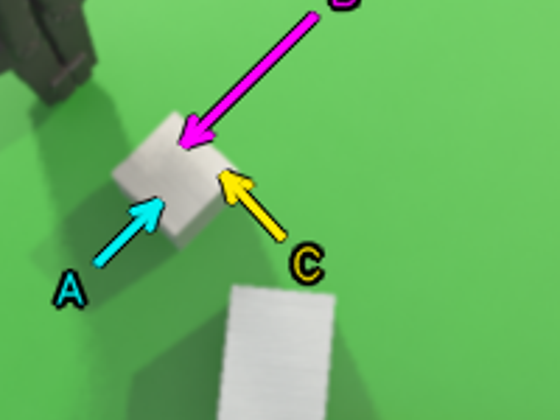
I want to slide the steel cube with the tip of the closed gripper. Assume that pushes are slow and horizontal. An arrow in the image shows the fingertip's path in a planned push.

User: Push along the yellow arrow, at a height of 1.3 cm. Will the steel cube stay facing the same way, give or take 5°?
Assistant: No
